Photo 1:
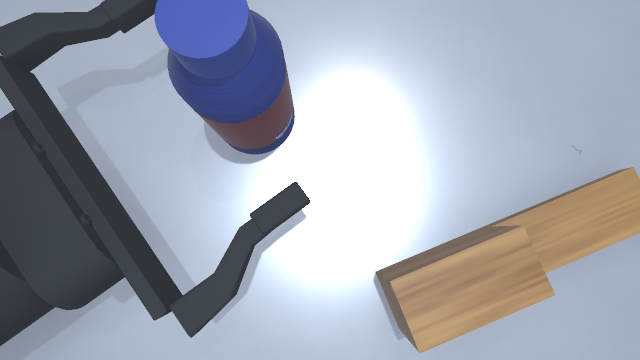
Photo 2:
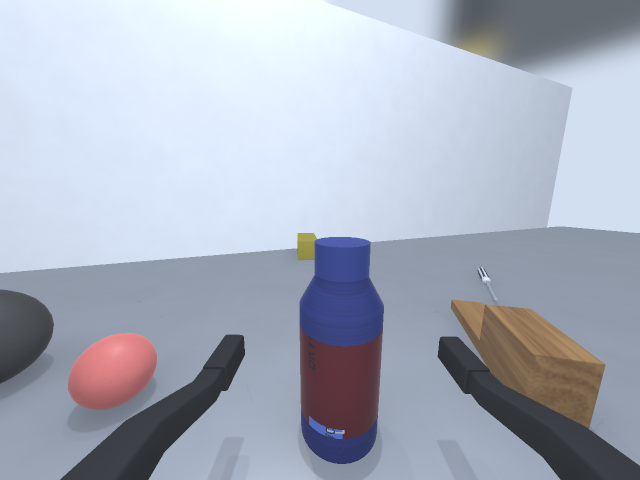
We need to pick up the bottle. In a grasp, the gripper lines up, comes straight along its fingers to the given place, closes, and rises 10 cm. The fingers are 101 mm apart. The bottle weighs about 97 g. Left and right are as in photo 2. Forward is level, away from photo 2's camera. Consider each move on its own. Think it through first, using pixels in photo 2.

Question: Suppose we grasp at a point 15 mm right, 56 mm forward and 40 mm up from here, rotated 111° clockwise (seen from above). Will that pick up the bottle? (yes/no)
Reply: Open fingertips: (334, 268) and (368, 237)
Their height above the table: 92 mm
Way in: a finger hits the bottle at (313, 277).
Answer: no

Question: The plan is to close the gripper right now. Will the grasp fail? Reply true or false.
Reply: Open fingertips: (244, 345) and (438, 347)
Their height above the table: 53 mm
Way in: clear.
The fingers overlap it by 17 mm from their tips.
Width at the pads: 41 mm
Once gripped, the pads press on it about 15° from head-on.
Weight: about 97 g
Center of mass: (340, 349)
The pads can hold that.
Answer: false

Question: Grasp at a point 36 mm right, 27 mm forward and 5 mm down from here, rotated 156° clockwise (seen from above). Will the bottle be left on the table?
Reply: Open fingertips: (320, 345) and (448, 311)
Their height above the table: 48 mm
Way in: a finger hits the bottle at (311, 339).
Answer: Yes
